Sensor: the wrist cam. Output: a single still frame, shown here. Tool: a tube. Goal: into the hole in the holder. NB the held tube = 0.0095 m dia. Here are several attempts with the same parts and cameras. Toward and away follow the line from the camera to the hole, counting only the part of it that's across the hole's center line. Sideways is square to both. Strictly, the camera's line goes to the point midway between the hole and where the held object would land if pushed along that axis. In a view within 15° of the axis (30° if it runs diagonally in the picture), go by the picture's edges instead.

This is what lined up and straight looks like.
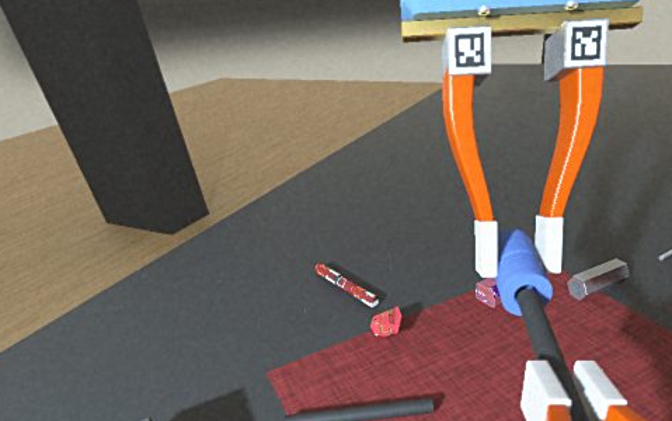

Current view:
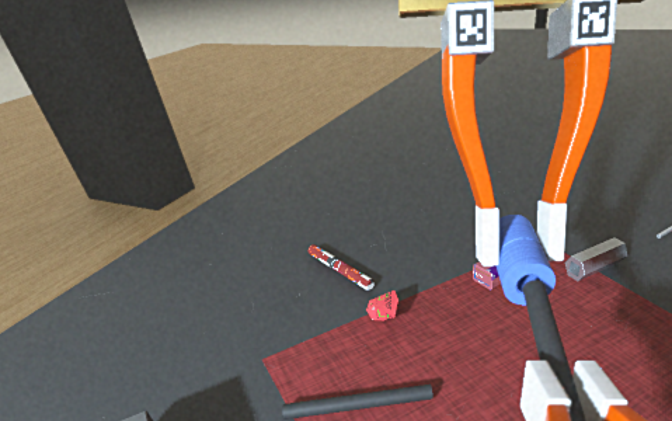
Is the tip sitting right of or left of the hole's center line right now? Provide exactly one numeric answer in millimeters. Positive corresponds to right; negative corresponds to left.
+1.3

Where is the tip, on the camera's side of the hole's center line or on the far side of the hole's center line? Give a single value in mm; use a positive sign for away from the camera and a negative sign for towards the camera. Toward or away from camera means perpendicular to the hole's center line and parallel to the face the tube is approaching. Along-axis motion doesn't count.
+1.6

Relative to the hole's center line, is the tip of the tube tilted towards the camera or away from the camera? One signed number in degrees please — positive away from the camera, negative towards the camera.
-1

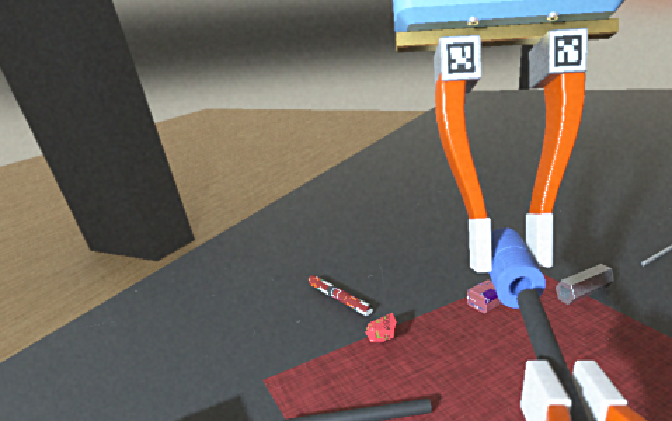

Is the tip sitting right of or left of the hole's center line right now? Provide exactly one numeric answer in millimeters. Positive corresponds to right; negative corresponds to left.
+0.7

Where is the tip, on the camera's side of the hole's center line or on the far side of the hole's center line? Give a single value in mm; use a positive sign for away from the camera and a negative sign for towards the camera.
-1.4

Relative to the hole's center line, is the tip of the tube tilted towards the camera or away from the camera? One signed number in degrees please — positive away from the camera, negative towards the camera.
-2

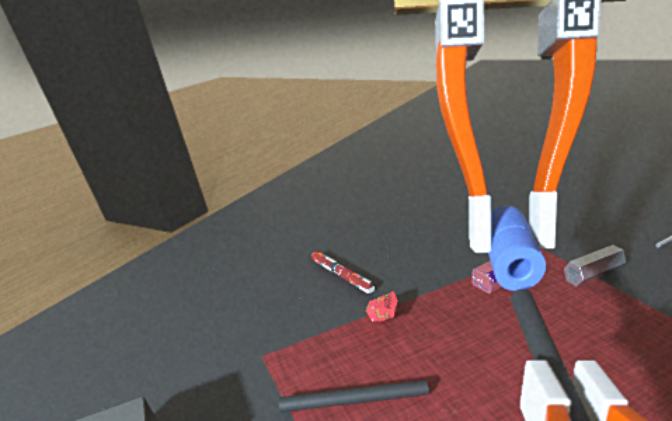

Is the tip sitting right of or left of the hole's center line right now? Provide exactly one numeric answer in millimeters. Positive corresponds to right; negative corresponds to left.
-3.6

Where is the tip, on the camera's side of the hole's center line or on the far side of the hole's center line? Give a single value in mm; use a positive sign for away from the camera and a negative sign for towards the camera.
+8.6

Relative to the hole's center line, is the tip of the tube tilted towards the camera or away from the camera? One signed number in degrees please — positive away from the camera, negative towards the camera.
-1

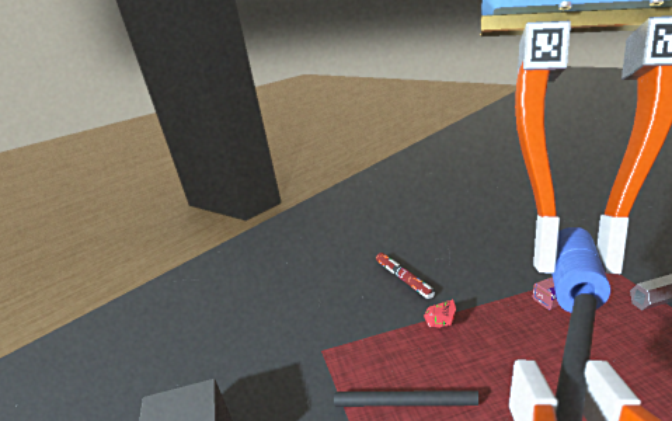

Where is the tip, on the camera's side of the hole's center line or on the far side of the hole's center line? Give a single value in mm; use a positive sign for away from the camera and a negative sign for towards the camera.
+1.7

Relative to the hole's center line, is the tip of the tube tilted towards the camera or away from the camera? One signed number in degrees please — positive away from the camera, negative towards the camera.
+6
